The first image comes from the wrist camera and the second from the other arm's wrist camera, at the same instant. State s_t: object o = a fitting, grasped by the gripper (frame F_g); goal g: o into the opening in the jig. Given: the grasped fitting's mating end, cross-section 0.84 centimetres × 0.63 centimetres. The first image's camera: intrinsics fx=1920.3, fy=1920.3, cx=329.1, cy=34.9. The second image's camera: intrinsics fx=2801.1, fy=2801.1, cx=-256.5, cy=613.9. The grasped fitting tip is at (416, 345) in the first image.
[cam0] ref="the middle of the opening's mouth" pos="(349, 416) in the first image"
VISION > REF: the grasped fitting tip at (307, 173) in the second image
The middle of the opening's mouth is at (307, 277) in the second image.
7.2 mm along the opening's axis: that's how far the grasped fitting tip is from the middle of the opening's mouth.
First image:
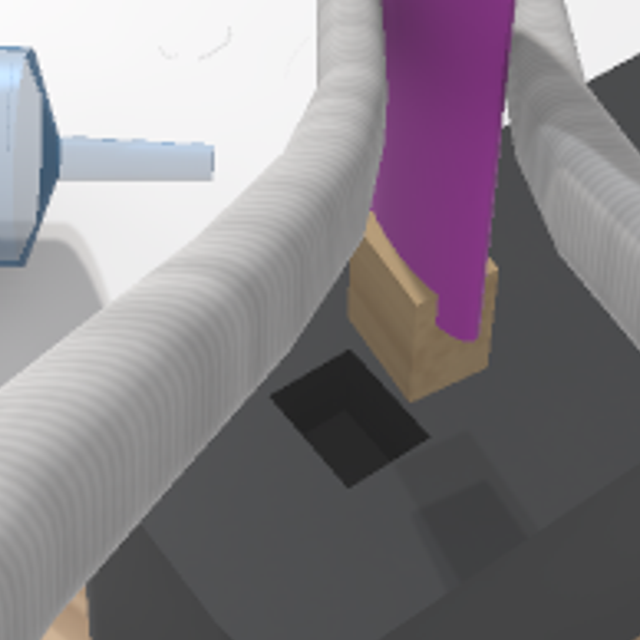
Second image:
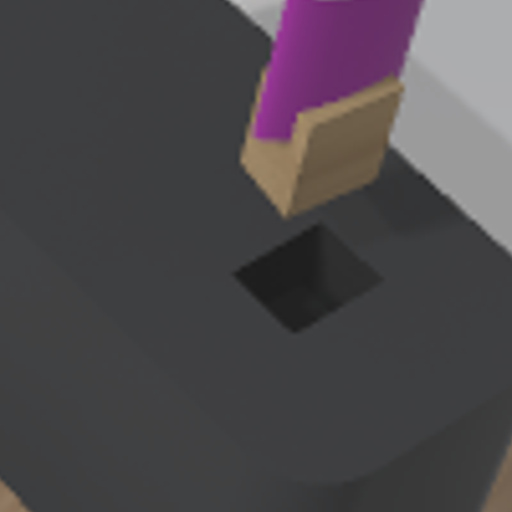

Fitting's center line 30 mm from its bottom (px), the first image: (440, 28)
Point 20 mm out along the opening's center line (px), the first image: (364, 235)
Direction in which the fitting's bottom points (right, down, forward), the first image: [-0.02, 0.73, 0.68]
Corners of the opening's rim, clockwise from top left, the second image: (230, 273), (320, 221), (384, 280), (294, 334)
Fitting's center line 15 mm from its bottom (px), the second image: (345, 38)
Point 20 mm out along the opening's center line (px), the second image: (361, 100)
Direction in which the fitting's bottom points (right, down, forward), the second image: [-0.01, 0.52, 0.85]
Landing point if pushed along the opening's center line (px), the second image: (289, 234)
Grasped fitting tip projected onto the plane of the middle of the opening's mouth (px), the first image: (409, 406)
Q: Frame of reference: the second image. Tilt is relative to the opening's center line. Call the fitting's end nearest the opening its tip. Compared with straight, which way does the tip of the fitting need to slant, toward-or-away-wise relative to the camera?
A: Toward the camera
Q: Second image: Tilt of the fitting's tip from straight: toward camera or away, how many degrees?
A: Away, 1.8°
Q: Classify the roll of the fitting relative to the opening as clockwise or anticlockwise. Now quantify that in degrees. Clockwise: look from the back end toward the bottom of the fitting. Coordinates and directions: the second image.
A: Clockwise, 7.6°
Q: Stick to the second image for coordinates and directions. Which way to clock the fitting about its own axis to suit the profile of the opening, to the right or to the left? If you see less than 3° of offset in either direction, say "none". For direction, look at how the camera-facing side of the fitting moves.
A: Right
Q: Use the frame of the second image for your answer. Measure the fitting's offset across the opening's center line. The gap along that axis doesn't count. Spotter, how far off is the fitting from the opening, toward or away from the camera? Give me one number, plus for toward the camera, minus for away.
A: -3.8 mm
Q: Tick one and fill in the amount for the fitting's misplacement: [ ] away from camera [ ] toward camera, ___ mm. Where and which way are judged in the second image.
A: Away from camera, 3.8 mm
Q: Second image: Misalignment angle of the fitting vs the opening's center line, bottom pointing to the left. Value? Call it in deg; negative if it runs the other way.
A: -0.5
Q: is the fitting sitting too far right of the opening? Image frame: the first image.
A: yes
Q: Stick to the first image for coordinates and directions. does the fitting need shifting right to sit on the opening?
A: no
